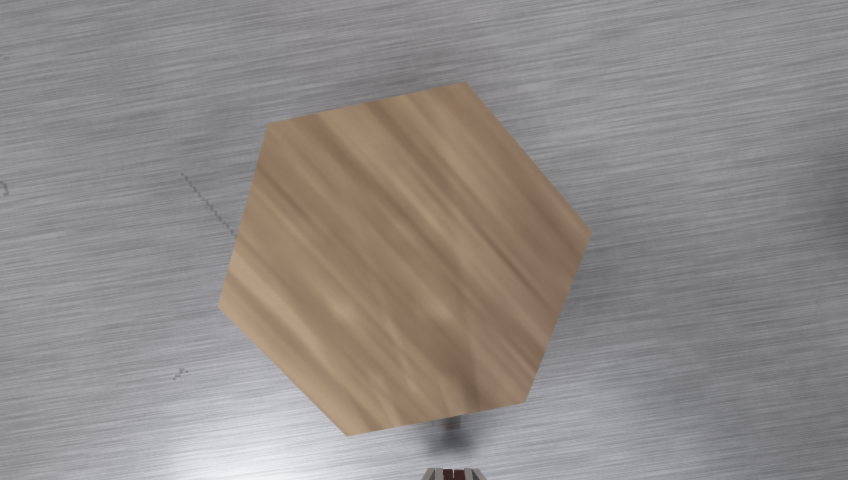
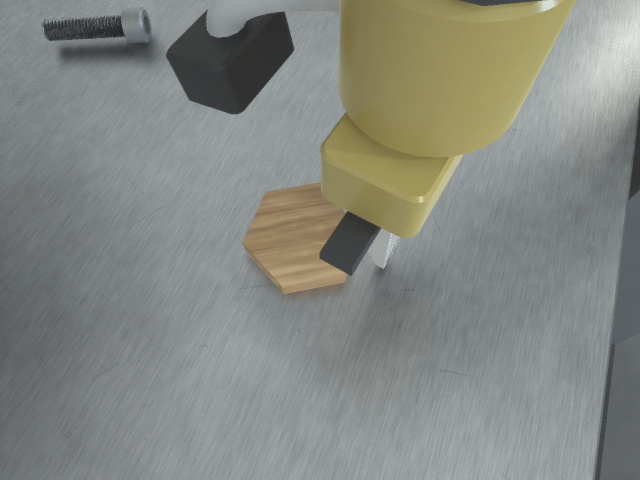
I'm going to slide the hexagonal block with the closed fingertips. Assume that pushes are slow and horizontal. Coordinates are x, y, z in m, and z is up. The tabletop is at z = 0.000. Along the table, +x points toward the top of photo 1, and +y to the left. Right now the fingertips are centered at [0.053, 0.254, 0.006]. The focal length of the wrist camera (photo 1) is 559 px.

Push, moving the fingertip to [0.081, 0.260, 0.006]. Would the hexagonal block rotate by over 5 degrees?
No.
